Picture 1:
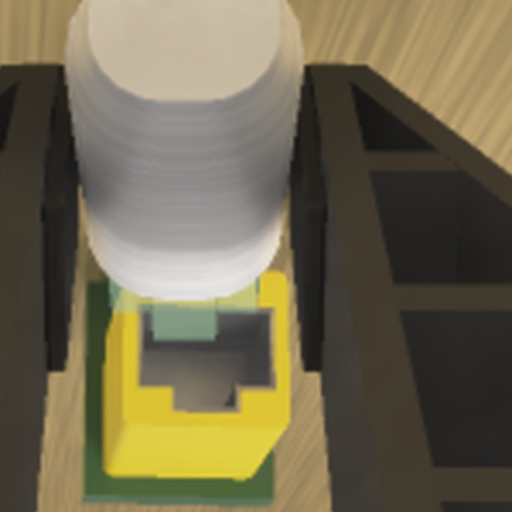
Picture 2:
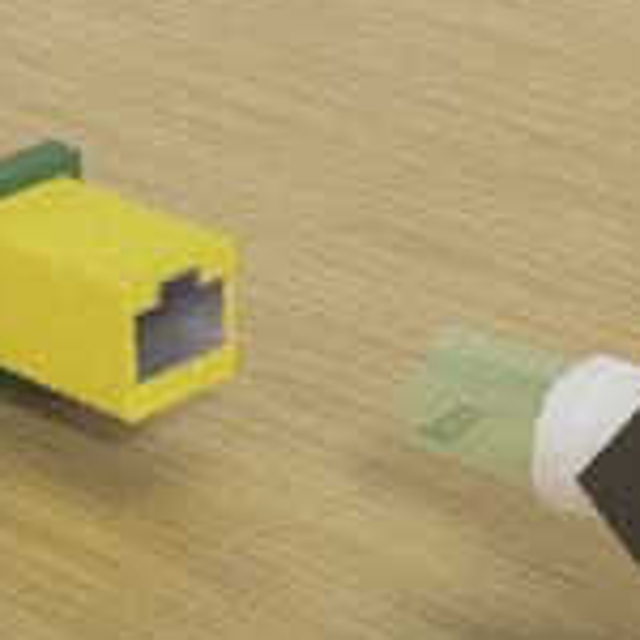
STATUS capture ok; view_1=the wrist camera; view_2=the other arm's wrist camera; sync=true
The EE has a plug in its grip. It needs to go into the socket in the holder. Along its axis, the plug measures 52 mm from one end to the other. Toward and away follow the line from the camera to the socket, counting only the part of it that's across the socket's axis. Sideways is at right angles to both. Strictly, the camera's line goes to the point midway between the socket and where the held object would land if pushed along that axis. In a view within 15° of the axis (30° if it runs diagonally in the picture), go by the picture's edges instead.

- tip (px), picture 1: (184, 272)
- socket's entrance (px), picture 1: (206, 346)
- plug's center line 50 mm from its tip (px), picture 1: (184, 33)
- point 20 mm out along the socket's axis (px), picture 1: (234, 287)
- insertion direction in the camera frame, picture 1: [-0.11, 0.41, 0.90]
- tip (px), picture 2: (434, 386)
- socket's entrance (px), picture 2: (180, 329)
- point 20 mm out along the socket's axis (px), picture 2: (332, 390)
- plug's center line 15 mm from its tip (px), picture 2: (570, 428)
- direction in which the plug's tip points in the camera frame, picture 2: [-0.80, -0.31, 0.51]
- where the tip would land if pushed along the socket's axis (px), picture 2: (216, 300)
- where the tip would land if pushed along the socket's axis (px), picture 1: (150, 359)
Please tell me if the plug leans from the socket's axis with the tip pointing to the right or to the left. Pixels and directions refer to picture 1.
right
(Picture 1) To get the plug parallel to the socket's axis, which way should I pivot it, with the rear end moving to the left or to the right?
right
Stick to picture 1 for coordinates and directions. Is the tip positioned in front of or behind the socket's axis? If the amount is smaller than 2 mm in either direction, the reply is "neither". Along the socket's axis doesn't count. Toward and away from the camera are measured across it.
in front
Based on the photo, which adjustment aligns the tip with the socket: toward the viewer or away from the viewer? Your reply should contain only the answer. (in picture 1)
away
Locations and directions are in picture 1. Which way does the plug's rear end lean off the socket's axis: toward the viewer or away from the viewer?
toward
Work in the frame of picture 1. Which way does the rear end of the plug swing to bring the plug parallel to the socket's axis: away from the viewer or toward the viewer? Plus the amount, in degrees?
away, 2°
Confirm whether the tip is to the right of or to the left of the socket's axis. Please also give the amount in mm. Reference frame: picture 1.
left, 4.3 mm
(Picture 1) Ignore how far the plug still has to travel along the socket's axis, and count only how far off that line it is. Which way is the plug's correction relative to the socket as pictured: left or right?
Right
